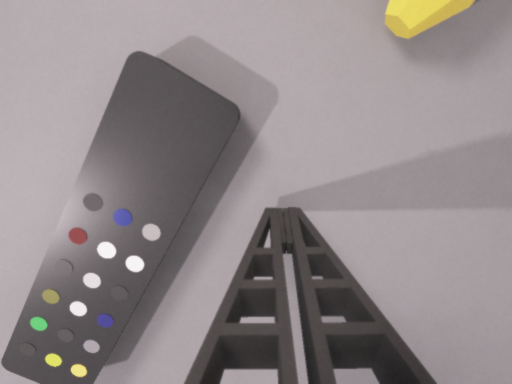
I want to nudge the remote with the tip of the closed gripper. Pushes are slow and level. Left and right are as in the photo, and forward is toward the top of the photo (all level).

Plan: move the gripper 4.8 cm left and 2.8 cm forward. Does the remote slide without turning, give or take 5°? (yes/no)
no
